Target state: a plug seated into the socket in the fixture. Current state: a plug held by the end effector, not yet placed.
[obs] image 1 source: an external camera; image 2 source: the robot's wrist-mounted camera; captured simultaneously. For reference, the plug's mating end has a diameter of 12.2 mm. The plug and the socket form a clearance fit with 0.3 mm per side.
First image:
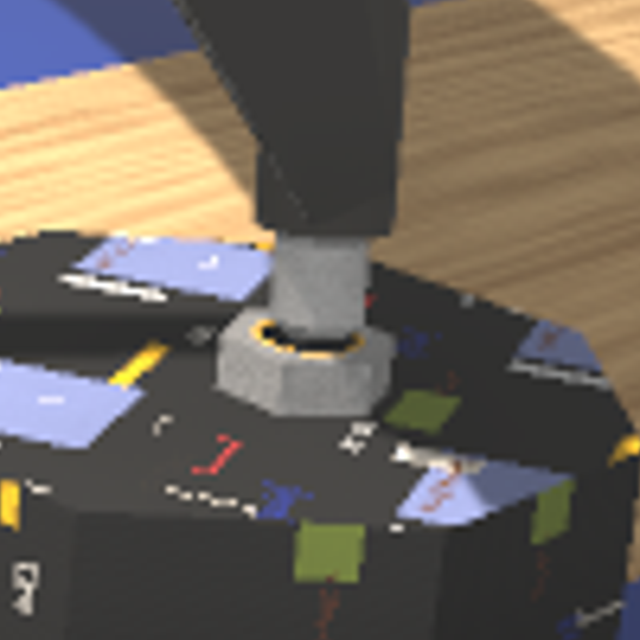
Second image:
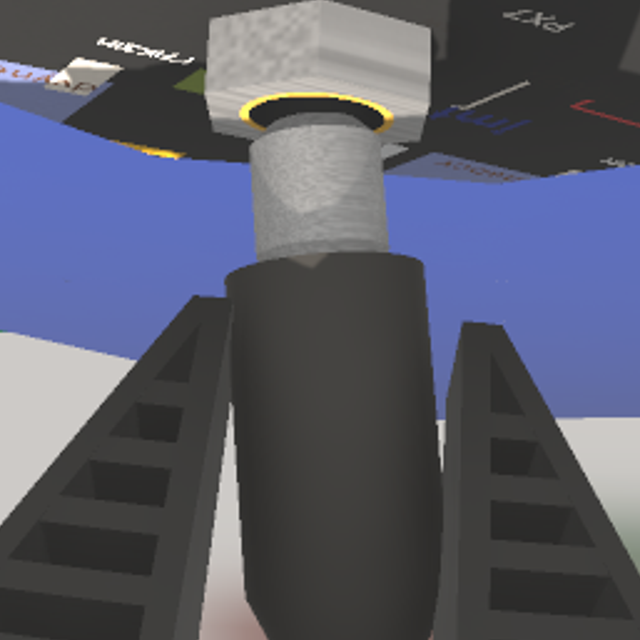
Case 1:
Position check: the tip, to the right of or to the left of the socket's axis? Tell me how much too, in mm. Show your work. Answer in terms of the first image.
Tip at (315, 332), socket at (308, 335)
Gap along the axis ≈ 0.6 mm
Pushed straight in, it lands at (315, 336)
Its miss has a component of 6.7 px to the right
Scale that way ≈ 7.78 px/mm
Offset = 6.7 / 7.78 = 0.9 mm
So: right, 0.9 mm

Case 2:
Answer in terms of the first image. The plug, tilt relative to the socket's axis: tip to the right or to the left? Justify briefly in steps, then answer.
Tip at (315, 332)
10 mm back along its center line: (321, 256)
If it were straight, that would be at (324, 258)
The difference has a component of 2.9 px to the left
At about 7.83 px/mm, that's 2.9 / 7.83 = 0.4 mm
Its rear end leans asin(0.4 / 10) = 2° that way, so its tip points to the right
So: right

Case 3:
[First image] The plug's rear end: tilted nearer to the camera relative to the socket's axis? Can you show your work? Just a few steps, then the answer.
If it were straight, the plug would be seen about 71° from end-on
It's seen about 77° from end-on
Its rear end leans 77 - 71 = 6° further from the camera, so its tip points nearer to the camera
So: no
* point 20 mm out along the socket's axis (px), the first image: (325, 187)
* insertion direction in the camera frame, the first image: [-0.11, 0.94, 0.31]
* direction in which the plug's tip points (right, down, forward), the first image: [-0.07, 0.98, 0.21]
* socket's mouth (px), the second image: (316, 117)
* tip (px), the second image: (313, 126)
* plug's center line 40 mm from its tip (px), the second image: (345, 563)
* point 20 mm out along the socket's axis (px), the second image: (306, 331)
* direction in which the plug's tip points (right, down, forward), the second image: [-0.07, -0.98, 0.18]
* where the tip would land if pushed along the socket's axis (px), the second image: (313, 120)
